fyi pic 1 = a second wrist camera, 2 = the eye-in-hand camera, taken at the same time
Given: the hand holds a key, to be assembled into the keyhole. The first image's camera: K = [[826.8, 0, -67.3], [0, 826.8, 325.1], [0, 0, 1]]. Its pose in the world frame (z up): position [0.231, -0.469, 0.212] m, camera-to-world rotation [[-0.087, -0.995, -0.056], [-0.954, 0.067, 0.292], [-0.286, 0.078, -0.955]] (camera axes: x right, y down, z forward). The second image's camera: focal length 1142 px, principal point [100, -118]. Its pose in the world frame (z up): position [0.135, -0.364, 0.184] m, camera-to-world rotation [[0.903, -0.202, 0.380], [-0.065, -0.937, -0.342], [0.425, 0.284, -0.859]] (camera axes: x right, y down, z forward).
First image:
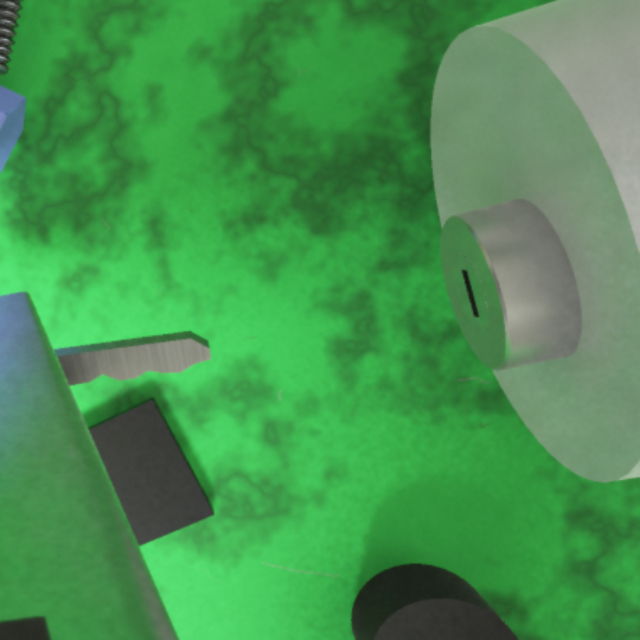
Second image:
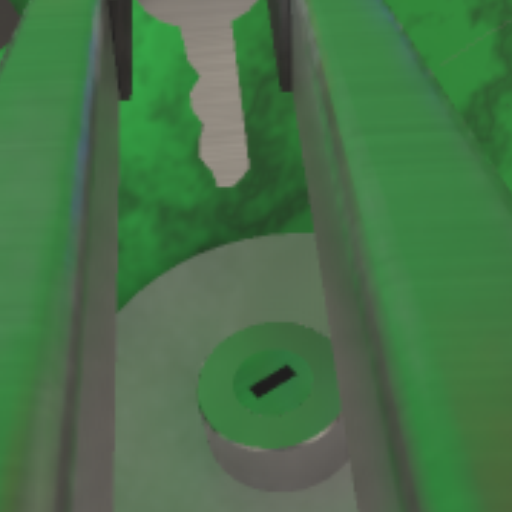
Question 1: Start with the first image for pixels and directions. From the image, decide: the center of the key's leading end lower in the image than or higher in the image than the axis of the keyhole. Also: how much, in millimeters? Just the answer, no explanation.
1 mm higher
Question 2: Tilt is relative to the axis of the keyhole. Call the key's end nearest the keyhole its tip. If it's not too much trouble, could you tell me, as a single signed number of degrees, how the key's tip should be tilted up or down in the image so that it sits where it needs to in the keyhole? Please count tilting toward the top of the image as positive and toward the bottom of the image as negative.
+6°
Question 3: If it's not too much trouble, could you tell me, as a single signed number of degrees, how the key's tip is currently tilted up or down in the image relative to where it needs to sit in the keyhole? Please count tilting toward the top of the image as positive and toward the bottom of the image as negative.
-6°
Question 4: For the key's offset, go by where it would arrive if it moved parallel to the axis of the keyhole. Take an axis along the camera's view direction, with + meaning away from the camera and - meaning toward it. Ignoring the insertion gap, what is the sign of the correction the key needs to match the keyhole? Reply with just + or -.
-
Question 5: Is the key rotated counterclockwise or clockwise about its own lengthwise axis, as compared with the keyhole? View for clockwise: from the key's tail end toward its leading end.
clockwise
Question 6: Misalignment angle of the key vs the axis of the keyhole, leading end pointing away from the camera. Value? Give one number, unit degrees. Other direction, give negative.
-1
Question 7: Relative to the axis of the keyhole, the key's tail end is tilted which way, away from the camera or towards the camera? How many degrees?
1 deg away
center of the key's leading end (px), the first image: [209, 349]
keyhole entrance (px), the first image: [470, 293]
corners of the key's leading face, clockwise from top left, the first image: [208, 340], [210, 351], [211, 359], [209, 348]
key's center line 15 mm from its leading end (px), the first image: [129, 360]
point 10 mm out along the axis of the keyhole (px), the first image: [407, 308]
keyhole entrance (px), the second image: [272, 381]
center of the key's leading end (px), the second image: [225, 181]
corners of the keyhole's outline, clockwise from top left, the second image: [248, 388], [287, 364], [297, 375], [257, 399]
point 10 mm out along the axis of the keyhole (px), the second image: [263, 340]
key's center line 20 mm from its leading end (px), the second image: [211, 73]
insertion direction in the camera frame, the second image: [0.23, 0.89, 0.41]
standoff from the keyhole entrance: 44 mm
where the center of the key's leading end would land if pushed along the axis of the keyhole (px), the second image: [271, 374]
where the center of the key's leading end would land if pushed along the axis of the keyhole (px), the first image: [467, 289]
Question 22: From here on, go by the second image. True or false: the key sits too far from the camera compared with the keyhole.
True
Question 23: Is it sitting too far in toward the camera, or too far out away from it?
Too far out away from it
